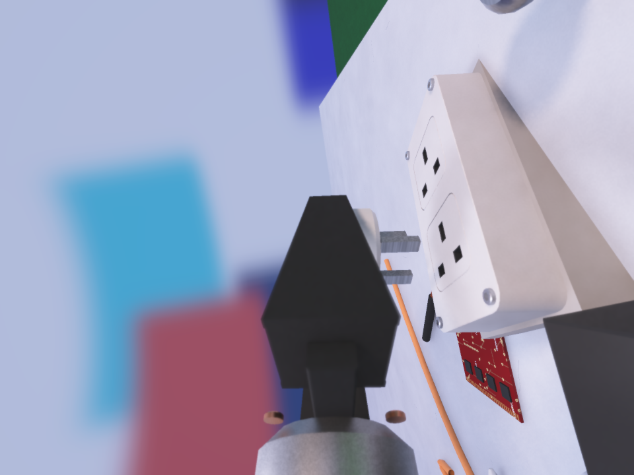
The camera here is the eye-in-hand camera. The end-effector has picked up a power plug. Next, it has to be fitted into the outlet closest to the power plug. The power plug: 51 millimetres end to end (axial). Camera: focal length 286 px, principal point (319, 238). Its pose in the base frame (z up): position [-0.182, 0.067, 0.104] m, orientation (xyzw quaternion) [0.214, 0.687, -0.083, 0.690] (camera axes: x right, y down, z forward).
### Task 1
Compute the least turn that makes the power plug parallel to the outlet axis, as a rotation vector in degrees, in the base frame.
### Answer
[0, 0, 0]
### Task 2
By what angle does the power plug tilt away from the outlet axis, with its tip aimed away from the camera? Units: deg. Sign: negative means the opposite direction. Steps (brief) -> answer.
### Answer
If it were straight, the power plug would be seen about 75° from end-on
It's seen about 75° from end-on
Its back end leans 75 - 75 = 0°
Answer: 0
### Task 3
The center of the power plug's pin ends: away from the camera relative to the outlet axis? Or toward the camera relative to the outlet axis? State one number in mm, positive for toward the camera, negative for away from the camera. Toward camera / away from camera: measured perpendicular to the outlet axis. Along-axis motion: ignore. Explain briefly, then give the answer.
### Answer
Tip at (410, 247), outlet at (444, 245)
Gap along the axis ≈ 17.4 mm
Pushed straight in, it lands at (445, 246)
Its miss has a component of 0.4 px toward the camera
Scale that way ≈ 0.8 px/mm
Offset = 0.4 / 0.8 = 0.5 mm
Answer: 0.5
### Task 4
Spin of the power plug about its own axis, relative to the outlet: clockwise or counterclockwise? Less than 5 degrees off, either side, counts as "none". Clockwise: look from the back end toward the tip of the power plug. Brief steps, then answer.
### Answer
Across its tip, its midline runs from (406, 267) to (415, 225)
Matched to the outlet, that would run from (404, 258) to (417, 235)
So it's rolled about 24° counterclockwise
Answer: counterclockwise
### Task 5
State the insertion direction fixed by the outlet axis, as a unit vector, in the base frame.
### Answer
[-0.01, 0.17, -0.99]
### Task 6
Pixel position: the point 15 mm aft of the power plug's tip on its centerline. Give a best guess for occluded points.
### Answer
(380, 248)
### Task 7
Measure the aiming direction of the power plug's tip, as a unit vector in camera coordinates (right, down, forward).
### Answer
[1.00, -0.03, -0.04]
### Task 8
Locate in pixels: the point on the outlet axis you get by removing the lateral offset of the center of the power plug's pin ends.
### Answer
(410, 246)
